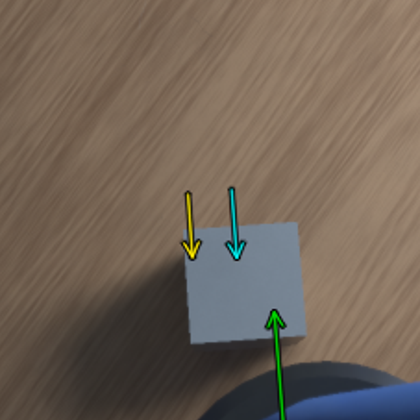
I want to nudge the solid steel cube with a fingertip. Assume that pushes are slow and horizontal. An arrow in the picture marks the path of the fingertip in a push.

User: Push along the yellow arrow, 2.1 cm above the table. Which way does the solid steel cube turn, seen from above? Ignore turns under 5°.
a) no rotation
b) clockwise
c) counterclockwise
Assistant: c

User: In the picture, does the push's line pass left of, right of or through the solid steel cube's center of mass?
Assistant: Left of it

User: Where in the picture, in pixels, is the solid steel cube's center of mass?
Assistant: (242, 290)

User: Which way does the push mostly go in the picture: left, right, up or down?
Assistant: down
